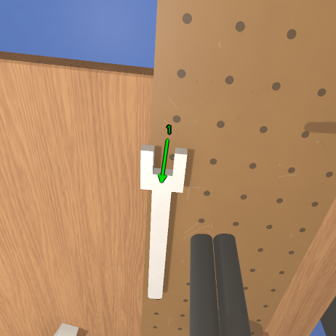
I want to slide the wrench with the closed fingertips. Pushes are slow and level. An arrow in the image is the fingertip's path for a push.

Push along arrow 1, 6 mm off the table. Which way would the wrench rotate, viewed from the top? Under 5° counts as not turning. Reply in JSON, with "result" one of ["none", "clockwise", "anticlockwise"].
{"result": "none"}
